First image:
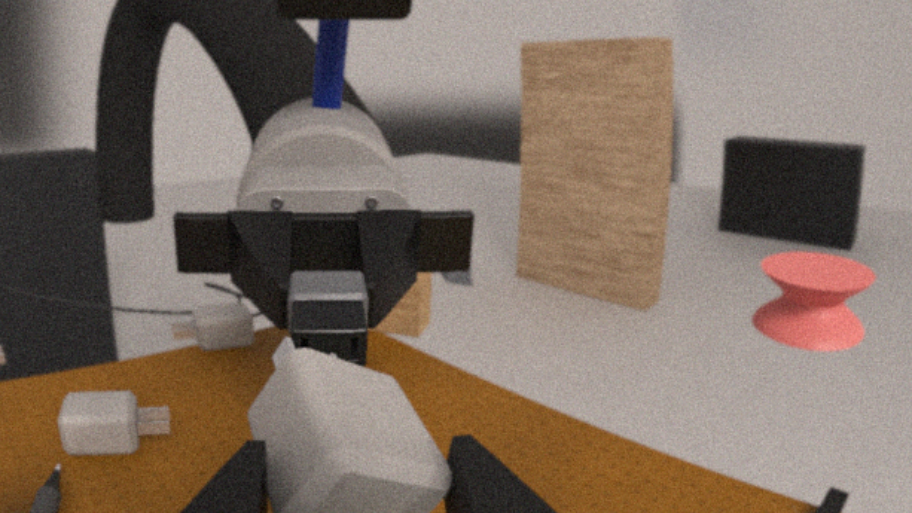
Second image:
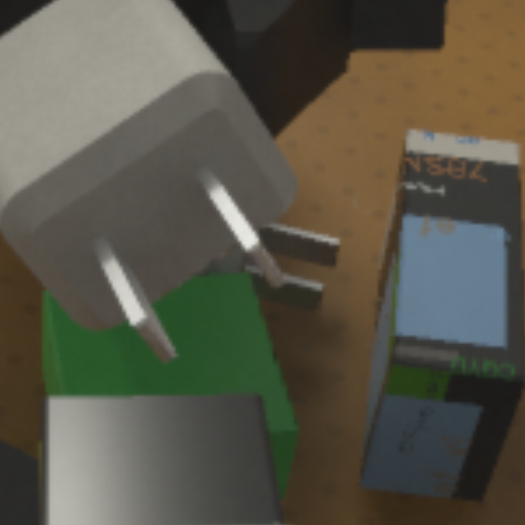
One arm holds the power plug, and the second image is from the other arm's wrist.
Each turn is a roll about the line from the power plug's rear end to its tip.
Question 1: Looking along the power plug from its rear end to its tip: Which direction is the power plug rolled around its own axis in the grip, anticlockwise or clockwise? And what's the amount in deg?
clockwise, 32°

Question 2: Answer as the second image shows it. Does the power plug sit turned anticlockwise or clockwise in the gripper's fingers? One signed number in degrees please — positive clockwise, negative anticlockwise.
-32

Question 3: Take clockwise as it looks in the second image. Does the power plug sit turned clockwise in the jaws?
no

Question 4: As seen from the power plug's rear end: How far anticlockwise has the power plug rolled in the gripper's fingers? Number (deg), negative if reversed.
-32
